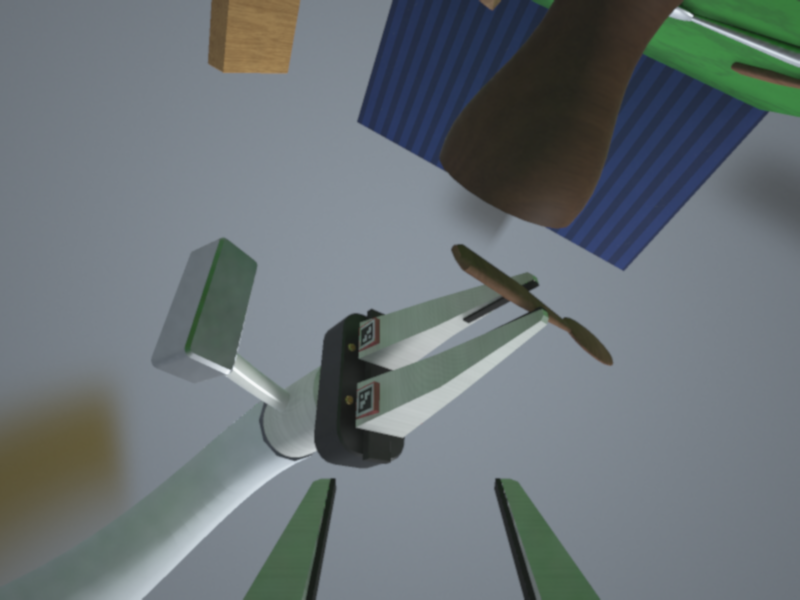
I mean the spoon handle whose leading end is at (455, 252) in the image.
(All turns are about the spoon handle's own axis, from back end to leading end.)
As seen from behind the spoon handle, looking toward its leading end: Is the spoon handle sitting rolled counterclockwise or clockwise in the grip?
clockwise
